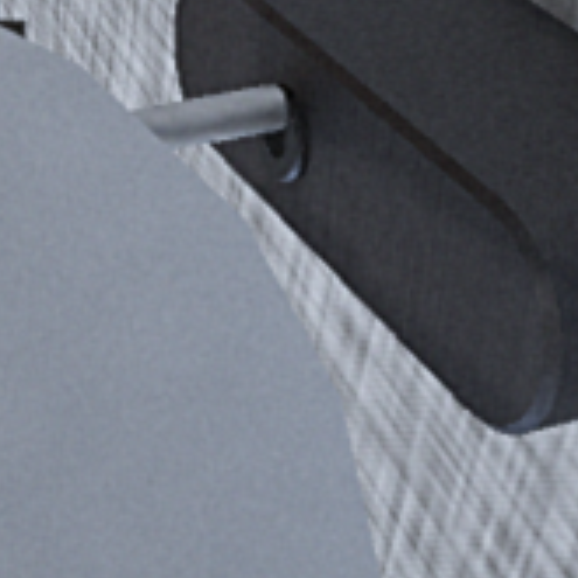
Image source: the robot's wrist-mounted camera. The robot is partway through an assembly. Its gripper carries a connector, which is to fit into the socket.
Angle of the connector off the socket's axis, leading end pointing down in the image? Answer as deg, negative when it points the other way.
-1.3
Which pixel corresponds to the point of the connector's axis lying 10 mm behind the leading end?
(178, 125)
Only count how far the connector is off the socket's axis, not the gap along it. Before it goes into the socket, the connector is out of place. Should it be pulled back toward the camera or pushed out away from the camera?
Pushed out
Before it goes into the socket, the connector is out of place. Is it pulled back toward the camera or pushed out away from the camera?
Pulled back
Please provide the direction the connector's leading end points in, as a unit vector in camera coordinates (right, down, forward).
[0.91, -0.17, 0.39]
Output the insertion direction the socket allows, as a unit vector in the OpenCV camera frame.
[0.91, -0.15, 0.39]
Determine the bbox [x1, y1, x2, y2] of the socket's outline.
[264, 111, 286, 159]
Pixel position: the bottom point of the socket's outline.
(279, 159)
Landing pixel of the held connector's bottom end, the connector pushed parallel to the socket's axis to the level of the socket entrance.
(283, 105)
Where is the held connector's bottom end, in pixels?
(282, 105)
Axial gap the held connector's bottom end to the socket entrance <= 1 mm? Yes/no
Yes
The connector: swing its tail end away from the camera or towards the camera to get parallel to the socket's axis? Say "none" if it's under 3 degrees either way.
none
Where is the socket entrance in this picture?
(275, 135)
